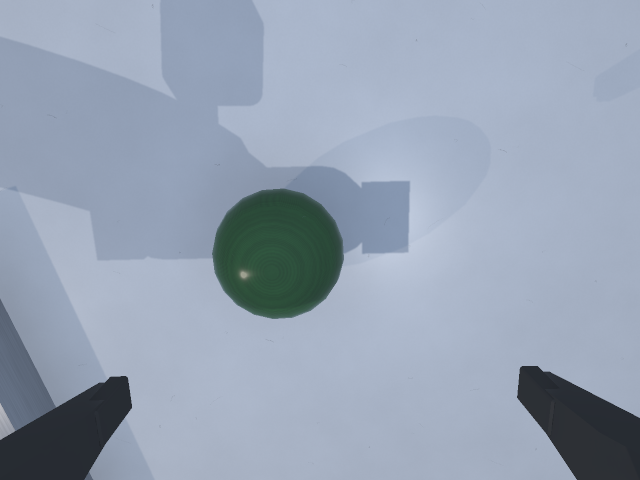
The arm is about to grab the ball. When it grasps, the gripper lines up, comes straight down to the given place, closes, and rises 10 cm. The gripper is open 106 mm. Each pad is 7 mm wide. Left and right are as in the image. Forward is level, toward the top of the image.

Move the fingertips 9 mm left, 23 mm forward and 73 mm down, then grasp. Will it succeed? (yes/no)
yes

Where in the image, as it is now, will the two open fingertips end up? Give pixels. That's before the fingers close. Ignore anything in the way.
(182, 247) and (421, 241)

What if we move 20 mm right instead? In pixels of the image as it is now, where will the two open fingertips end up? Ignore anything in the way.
(203, 391) and (589, 381)

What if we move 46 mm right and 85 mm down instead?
(308, 287) and (526, 282)

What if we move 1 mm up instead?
(129, 393) and (518, 383)
